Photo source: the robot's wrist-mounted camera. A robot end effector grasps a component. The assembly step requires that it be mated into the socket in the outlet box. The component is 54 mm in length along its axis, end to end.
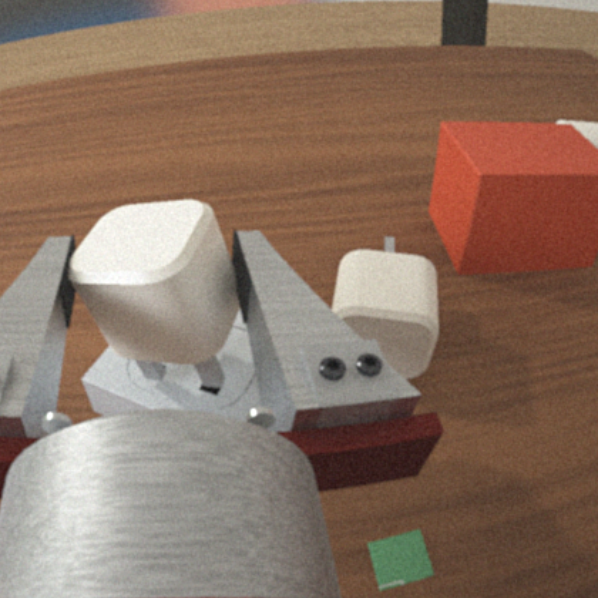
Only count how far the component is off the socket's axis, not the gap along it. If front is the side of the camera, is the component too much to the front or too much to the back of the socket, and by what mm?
Too much to the front, 4.4 mm.
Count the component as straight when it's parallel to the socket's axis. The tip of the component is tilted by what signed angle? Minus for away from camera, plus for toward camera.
+2.4°
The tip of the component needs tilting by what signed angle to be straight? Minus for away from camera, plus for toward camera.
-2.4°
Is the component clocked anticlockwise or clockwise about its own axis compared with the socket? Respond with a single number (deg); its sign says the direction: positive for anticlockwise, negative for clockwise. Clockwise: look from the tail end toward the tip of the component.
6.7
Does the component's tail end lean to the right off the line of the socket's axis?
no
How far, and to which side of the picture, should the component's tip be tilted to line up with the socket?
12.7° to the left
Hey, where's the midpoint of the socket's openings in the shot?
[195, 358]
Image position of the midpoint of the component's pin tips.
[195, 357]
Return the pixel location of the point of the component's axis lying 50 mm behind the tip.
[140, 244]
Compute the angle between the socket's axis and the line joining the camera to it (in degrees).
41.1 degrees
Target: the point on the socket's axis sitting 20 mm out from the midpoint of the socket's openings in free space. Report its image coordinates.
[189, 318]
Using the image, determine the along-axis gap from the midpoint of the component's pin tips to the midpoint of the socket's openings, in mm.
5.4 mm
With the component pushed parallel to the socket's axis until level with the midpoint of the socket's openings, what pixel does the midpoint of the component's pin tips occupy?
[196, 367]
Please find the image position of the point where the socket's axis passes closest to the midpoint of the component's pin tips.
[193, 348]
